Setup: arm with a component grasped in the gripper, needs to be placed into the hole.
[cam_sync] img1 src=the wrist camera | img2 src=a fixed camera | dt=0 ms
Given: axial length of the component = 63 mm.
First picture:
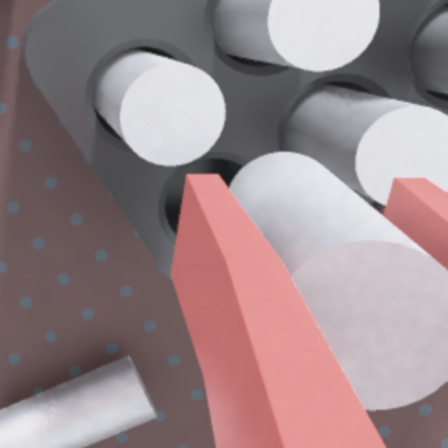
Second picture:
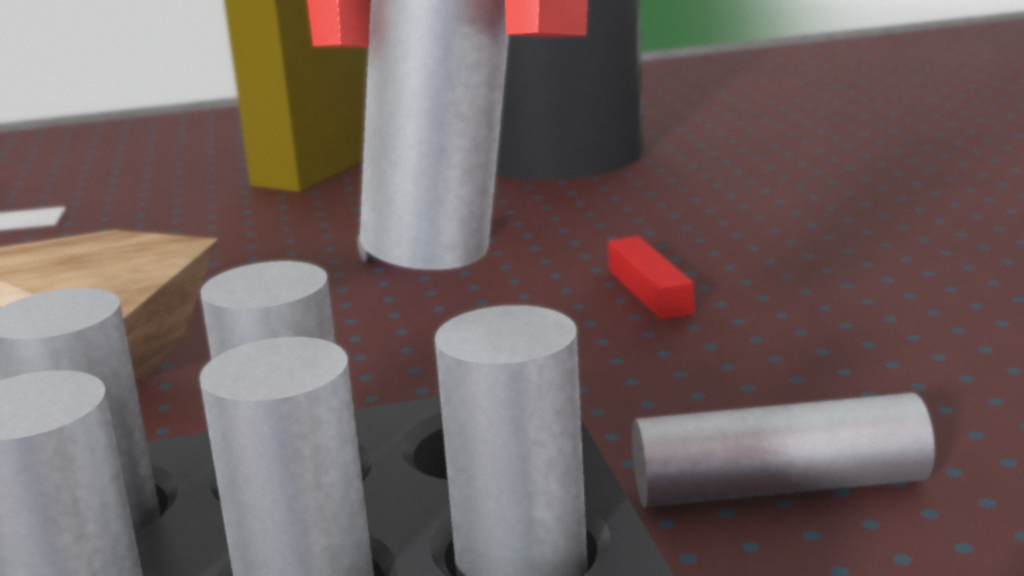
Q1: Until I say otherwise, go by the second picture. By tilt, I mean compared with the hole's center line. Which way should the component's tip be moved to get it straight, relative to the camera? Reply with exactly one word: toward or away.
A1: toward
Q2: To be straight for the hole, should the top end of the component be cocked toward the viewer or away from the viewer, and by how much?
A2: Away from the viewer, 6°
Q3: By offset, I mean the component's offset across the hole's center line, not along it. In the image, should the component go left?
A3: No
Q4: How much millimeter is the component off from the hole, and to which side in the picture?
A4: 5.9 mm to the left
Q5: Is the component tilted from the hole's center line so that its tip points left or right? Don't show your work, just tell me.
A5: Left
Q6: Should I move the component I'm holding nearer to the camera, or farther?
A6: I should move it farther.
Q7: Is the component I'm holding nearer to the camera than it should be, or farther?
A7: It's nearer than it should be.
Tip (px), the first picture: (282, 204)
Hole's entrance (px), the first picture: (215, 207)
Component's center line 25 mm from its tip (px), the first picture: (306, 238)
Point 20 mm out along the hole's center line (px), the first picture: (239, 229)
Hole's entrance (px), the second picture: (478, 440)
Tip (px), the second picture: (424, 240)
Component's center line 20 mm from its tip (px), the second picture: (433, 116)
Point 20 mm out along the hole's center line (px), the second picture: (470, 334)
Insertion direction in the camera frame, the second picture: [0.06, 0.92, 0.38]
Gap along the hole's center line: 40.0 mm
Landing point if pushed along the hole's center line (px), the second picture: (445, 469)
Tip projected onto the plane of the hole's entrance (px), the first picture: (224, 164)
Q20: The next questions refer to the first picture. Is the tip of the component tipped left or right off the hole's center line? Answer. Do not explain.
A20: Right
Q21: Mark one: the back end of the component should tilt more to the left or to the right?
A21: right
